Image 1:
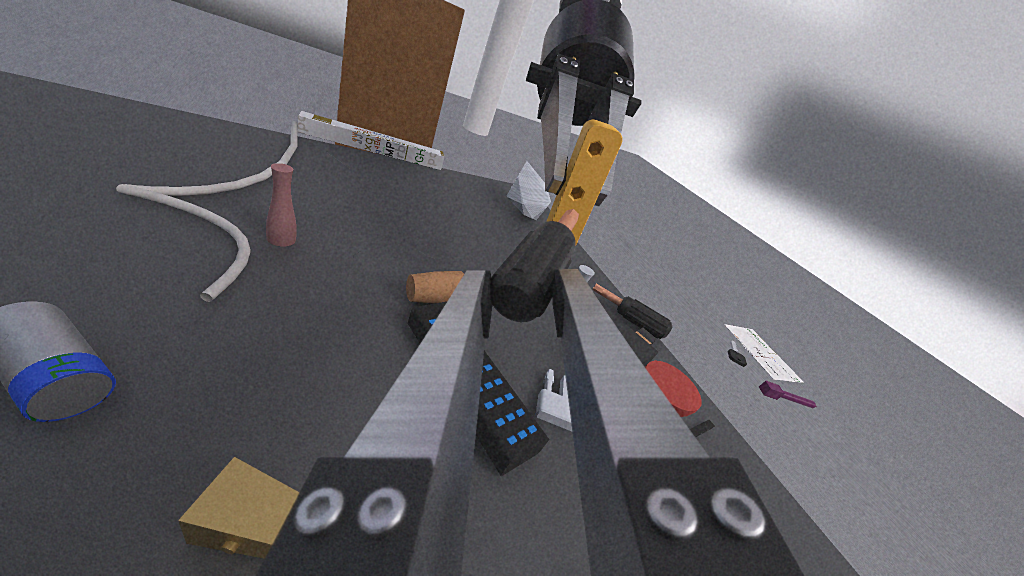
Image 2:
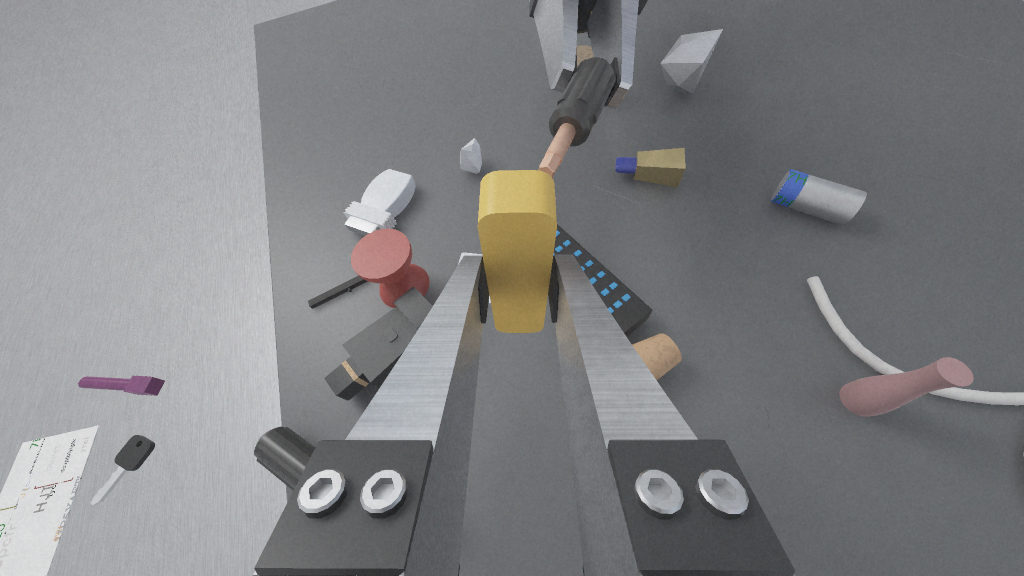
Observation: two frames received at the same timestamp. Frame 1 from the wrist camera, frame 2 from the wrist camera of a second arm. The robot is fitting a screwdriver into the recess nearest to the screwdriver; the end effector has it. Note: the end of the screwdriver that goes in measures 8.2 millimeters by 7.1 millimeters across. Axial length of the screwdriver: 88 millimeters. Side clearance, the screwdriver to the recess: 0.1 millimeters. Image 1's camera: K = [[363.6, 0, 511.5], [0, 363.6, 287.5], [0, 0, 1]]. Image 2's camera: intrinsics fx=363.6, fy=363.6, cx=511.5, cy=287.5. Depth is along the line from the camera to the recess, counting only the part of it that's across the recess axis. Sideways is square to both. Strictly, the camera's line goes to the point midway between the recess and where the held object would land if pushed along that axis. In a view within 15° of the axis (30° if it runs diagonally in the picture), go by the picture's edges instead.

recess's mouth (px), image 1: (576, 193)
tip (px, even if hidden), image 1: (572, 215)
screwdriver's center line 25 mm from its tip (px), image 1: (559, 233)
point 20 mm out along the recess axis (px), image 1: (581, 205)
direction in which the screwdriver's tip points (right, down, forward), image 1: [0.37, -0.51, 0.78]
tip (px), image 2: (545, 173)
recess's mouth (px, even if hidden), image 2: (525, 250)
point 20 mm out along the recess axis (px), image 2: (524, 210)
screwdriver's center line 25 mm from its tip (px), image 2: (562, 140)
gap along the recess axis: 41 mm
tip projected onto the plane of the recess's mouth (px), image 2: (548, 250)
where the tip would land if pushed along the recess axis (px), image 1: (563, 189)
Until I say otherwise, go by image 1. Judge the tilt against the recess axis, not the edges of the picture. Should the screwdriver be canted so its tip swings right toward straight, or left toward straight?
Left
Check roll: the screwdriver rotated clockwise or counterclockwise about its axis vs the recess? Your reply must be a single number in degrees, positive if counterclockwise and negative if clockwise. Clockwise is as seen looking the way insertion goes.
9
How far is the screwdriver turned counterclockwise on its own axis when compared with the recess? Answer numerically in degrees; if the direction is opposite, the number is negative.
9
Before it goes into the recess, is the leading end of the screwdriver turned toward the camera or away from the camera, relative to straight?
away
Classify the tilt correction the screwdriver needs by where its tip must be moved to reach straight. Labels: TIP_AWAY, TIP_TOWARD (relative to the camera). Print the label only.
TIP_TOWARD
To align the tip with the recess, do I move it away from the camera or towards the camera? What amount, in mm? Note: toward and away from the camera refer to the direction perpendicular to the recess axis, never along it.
6 mm away
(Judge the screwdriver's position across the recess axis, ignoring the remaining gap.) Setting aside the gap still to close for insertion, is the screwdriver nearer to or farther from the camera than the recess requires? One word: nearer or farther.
nearer
